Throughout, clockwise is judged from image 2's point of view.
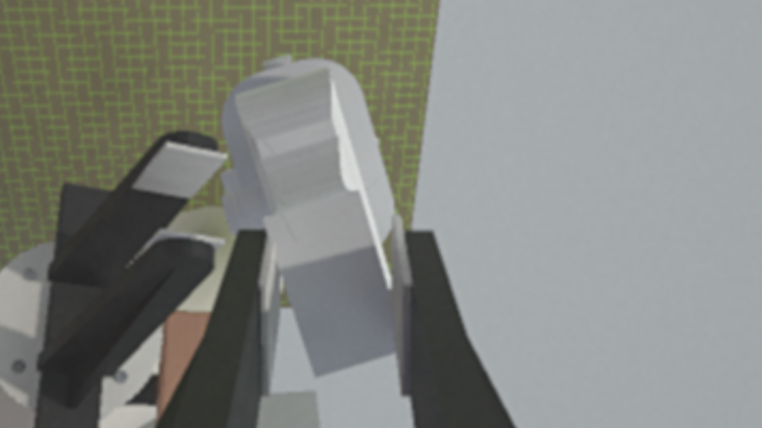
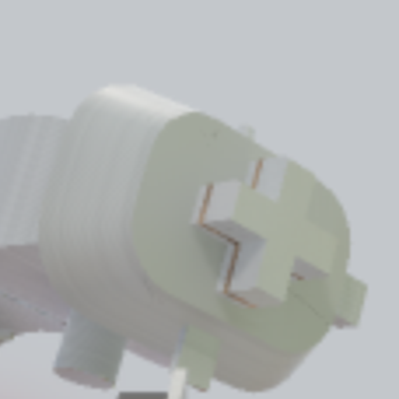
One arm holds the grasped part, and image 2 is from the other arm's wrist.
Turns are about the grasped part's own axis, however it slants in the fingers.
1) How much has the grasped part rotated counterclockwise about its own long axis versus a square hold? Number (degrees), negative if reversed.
-16

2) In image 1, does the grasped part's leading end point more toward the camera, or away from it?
Away

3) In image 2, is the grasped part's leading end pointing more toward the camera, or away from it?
Toward
